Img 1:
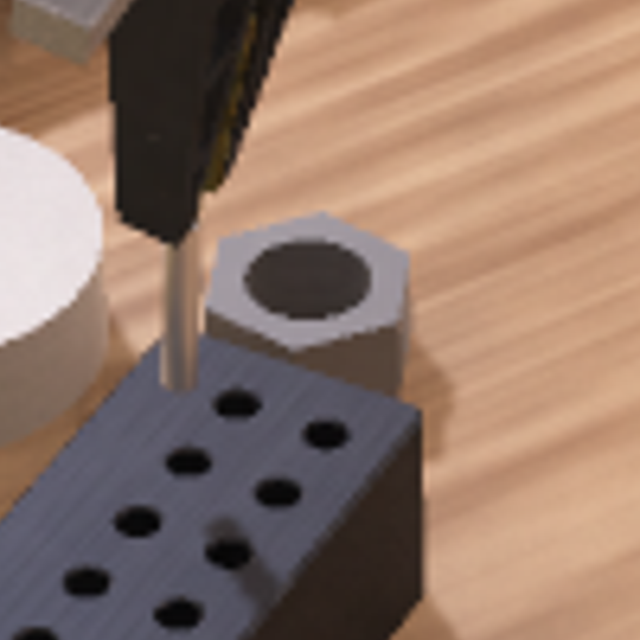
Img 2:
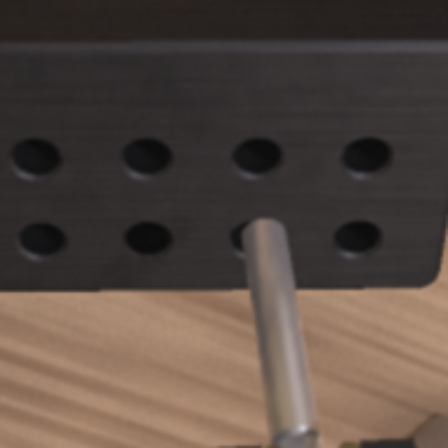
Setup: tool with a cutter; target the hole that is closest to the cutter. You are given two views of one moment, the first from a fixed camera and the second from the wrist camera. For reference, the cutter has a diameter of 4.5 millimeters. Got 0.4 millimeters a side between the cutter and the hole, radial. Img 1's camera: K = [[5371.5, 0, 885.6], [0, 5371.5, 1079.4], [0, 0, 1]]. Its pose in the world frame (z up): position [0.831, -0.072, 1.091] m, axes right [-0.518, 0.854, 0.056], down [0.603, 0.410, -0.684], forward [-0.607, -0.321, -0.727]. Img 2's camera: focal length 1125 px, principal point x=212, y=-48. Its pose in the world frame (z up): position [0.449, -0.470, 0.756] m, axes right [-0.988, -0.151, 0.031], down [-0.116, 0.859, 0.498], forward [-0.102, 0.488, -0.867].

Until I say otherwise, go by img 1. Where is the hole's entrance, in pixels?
x=188, y=461
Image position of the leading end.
x=179, y=384
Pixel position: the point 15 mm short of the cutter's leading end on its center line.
x=181, y=285
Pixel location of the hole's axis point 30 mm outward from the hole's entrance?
x=178, y=268
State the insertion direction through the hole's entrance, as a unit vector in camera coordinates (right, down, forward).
[-0.06, 0.68, 0.73]
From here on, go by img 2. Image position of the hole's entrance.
x=257, y=158
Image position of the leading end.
x=263, y=231
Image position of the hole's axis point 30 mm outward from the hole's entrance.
x=279, y=377
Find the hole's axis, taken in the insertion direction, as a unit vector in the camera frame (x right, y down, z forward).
[-0.03, -0.50, 0.87]
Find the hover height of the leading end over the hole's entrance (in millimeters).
12
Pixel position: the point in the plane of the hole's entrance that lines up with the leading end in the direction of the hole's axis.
x=255, y=154
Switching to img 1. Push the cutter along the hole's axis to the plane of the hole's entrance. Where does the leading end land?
x=183, y=461
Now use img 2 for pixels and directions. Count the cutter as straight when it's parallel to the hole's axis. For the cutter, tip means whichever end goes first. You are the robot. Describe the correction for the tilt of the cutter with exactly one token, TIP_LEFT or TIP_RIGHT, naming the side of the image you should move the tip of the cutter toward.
TIP_RIGHT
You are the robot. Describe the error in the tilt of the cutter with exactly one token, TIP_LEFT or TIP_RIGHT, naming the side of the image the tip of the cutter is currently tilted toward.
TIP_LEFT
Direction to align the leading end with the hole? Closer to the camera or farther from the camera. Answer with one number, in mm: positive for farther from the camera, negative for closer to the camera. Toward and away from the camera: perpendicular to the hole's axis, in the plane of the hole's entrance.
+1
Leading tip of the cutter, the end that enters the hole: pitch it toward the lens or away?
Away
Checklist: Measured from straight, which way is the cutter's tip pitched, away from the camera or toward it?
The tip is pitched 2° toward the camera.
